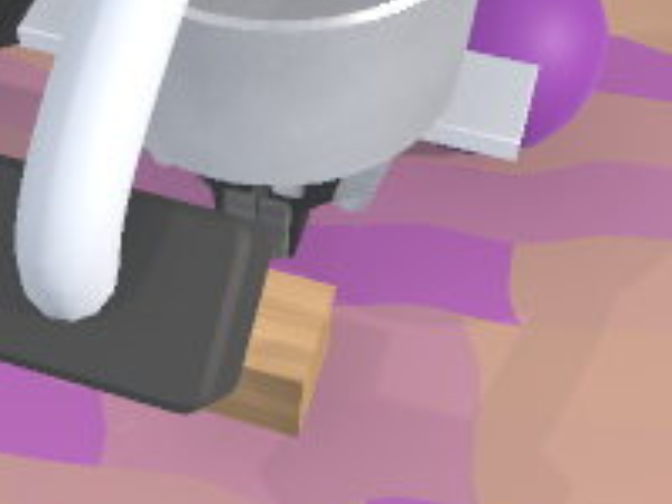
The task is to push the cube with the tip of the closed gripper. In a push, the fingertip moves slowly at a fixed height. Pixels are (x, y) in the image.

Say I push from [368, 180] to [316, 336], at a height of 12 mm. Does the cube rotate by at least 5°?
Yes
